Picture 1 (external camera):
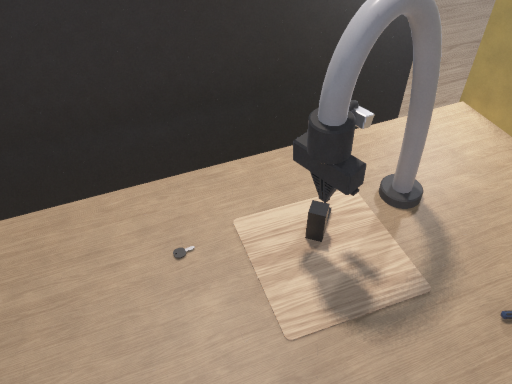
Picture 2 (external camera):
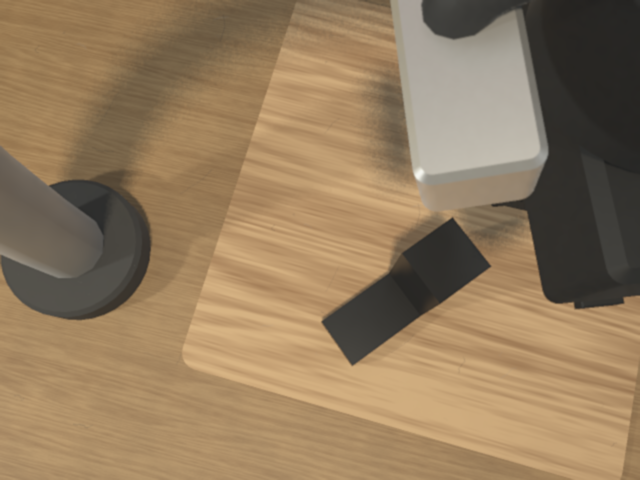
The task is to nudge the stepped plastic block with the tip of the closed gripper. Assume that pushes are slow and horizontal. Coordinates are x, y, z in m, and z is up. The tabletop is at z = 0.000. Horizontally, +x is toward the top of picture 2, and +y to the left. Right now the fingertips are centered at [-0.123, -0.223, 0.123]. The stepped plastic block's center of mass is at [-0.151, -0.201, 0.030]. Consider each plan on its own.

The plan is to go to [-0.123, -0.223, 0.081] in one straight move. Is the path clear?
Yes

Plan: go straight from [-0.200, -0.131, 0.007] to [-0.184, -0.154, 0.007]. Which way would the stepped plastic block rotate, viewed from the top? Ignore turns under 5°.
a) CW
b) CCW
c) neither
c

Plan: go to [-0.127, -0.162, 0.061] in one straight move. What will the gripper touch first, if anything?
Nothing
